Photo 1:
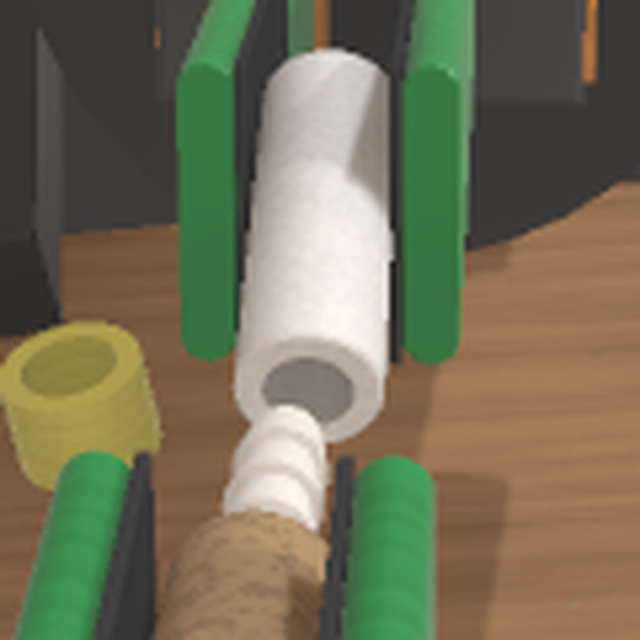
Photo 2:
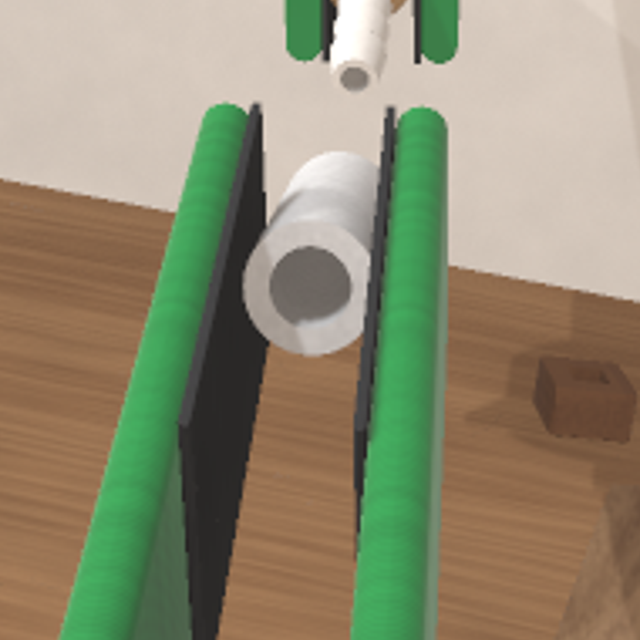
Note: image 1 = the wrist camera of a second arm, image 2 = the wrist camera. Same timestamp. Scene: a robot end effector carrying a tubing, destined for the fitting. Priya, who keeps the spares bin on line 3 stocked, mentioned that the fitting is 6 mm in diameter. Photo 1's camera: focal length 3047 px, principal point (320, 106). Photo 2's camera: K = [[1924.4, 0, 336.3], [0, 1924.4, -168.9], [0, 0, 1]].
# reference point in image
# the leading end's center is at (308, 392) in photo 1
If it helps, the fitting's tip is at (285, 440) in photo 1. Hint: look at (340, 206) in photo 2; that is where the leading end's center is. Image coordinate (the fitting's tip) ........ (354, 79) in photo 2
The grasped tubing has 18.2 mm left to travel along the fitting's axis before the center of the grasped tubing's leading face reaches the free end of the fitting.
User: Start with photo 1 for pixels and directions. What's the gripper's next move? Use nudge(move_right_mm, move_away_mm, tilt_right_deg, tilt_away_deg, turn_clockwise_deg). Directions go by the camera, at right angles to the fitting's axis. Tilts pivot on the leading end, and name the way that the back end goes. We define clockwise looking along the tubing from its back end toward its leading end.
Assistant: nudge(-0.9, -3.5, 4, 21, 0)
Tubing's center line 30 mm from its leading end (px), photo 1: (328, 128)
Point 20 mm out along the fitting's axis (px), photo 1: (306, 334)
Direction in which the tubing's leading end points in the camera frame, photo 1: [-0.05, 0.60, -0.80]
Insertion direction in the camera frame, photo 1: [-0.06, 0.26, -0.96]
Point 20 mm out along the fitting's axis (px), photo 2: (340, 184)
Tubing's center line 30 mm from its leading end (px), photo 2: (313, 278)
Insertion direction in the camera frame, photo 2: [0.08, -0.37, 0.93]
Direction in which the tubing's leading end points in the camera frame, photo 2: [0.07, 0.00, 1.00]
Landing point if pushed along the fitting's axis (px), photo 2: (353, 110)
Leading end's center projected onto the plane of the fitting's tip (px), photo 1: (289, 493)
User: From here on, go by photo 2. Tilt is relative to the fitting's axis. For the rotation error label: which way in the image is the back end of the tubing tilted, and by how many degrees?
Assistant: Left, 3°
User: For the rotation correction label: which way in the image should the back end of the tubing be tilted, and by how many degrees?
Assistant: Right, 3°
